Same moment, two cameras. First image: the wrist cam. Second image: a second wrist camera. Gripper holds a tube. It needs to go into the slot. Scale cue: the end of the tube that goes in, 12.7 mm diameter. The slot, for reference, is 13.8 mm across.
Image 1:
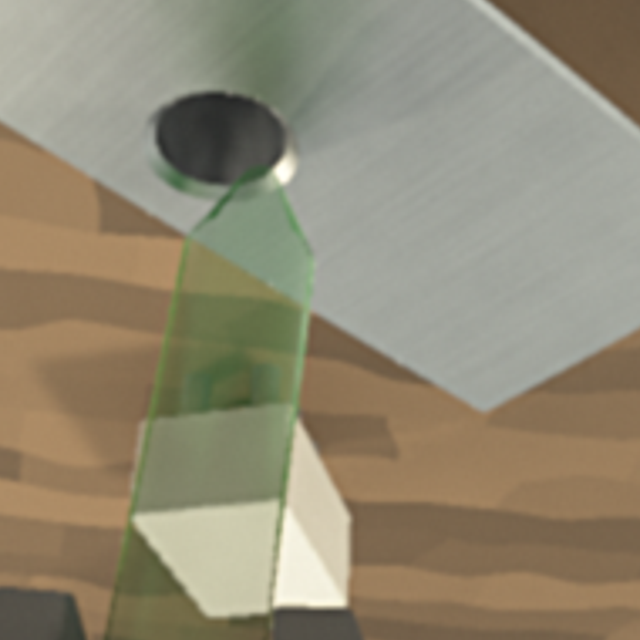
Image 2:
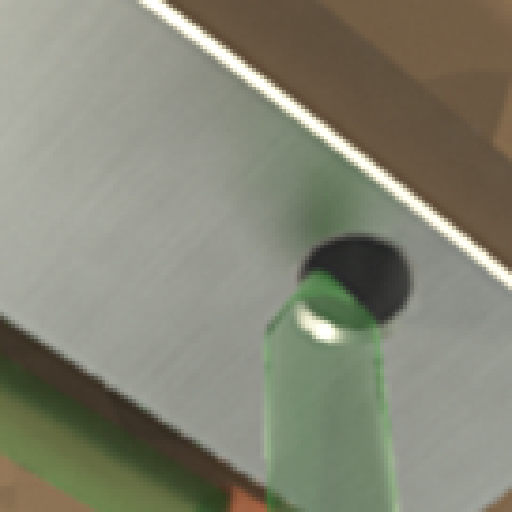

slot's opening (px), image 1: (219, 148)
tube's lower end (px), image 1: (261, 176)
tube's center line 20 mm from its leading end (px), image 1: (237, 328)
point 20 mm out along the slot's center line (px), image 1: (202, 302)
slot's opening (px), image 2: (355, 289)
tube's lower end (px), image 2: (318, 283)
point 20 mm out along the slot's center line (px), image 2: (355, 393)
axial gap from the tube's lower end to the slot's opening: 1.7 mm
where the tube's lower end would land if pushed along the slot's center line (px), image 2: (318, 274)
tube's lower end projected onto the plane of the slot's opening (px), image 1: (262, 164)

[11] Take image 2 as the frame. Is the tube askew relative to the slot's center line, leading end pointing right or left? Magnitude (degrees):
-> 3 degrees left

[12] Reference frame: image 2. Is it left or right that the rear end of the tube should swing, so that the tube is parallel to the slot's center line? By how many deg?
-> 3 degrees left

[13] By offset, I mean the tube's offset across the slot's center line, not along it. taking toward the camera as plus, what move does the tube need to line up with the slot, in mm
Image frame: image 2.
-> -2.0 mm

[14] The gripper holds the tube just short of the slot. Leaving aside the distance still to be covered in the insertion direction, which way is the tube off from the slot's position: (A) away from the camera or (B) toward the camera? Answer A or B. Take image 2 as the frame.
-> B

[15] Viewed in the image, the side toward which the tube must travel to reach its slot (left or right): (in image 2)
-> Right

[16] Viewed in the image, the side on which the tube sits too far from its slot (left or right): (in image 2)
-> Left
